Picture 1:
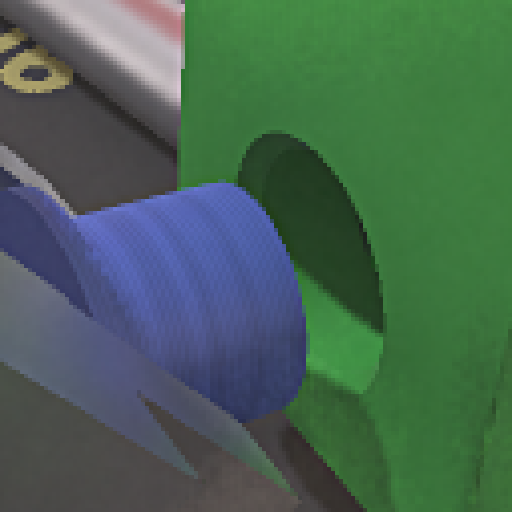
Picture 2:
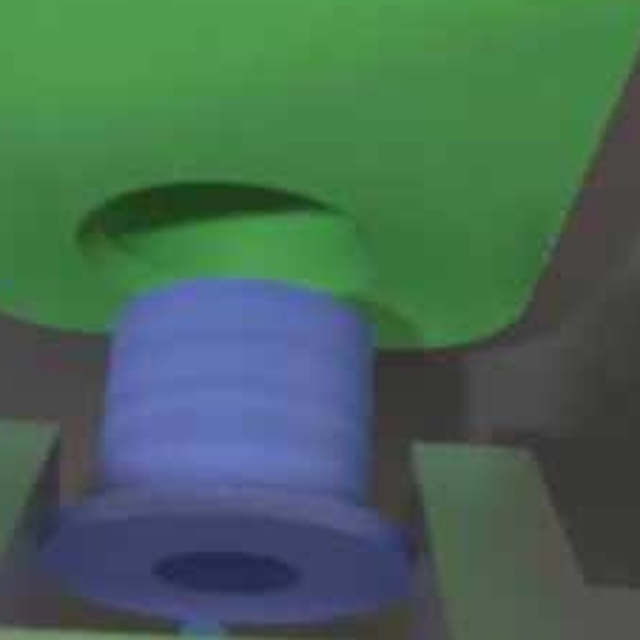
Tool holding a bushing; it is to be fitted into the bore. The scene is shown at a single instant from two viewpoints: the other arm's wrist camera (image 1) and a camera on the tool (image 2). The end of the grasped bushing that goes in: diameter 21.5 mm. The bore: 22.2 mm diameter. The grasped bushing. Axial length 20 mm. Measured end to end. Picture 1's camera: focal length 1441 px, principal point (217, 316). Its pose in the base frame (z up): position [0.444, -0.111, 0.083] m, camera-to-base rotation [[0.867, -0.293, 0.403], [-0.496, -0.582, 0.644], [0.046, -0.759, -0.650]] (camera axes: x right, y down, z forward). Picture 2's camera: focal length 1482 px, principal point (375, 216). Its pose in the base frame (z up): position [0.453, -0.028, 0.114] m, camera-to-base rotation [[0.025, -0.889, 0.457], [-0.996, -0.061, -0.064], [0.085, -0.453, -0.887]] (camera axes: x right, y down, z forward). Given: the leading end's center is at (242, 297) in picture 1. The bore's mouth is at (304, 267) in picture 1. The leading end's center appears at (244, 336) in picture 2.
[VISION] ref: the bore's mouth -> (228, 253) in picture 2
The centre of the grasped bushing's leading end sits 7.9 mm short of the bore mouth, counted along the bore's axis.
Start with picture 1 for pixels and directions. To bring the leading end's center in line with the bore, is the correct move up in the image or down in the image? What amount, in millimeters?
up, 0.8 mm

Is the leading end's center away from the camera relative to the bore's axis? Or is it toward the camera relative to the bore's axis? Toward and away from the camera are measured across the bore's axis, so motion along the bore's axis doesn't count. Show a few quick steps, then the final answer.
Picture 1: leading end at (242, 297), bore at (304, 267)
Picture 2: leading end at (244, 336), bore at (228, 253)
Let g be the gap along the axis, d the offset away from picture 1's camera, and s the offset downward in picture 1
s ≈ 0.8 mm
In picture 1 it looks 6.2 mm out along the axis: 0.89 g + 0.46 d = 6.2
In picture 2 it looks 1.8 mm across the axis (right is positive): -0.69 d + 0.73 s = 1.8
Solving: g = 7.9 mm, d = -1.8 mm
So: toward

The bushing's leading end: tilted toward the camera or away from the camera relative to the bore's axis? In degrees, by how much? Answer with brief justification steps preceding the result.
Leading end at (242, 297)
10 mm back along its center line: (146, 326)
If it were straight, that would be at (146, 330)
The difference has a component of 1.4 px toward the camera
At about 4.04 px/mm, that's 1.4 / 4.04 = 0.3 mm
Its back end leans asin(0.3 / 10) = 2° that way, so its leading end points away from the camera
So: away, 2°
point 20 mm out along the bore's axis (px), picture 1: (115, 330)
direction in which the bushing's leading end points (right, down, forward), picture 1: [0.86, -0.26, 0.43]
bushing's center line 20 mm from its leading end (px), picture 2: (227, 571)
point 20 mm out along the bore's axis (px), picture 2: (211, 477)
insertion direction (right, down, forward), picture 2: [0.03, -0.89, 0.46]
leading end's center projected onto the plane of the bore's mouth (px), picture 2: (250, 251)
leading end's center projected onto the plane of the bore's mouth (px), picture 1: (315, 273)
